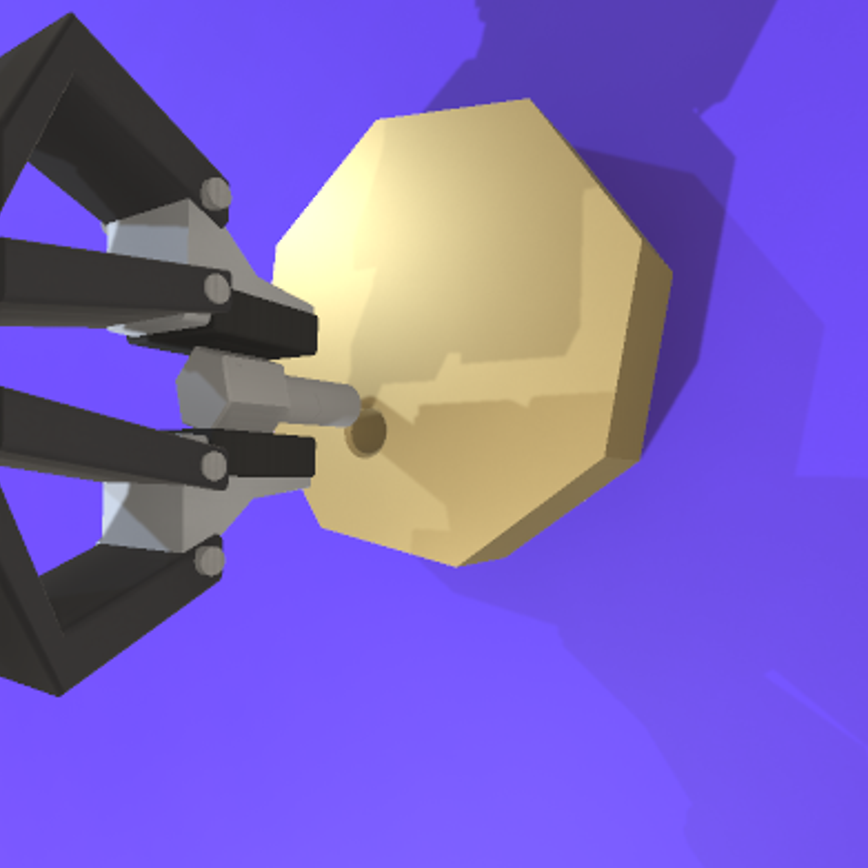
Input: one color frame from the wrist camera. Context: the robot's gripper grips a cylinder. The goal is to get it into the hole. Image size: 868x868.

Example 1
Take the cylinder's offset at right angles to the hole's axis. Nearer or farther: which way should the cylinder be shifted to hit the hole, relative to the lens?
Nearer
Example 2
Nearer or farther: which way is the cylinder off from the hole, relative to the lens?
Farther
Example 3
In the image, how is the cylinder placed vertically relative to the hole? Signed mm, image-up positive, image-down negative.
+5 mm
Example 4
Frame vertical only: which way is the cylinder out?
Toward the top
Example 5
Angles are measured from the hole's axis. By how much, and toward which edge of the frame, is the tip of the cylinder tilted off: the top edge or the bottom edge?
2° toward the top edge
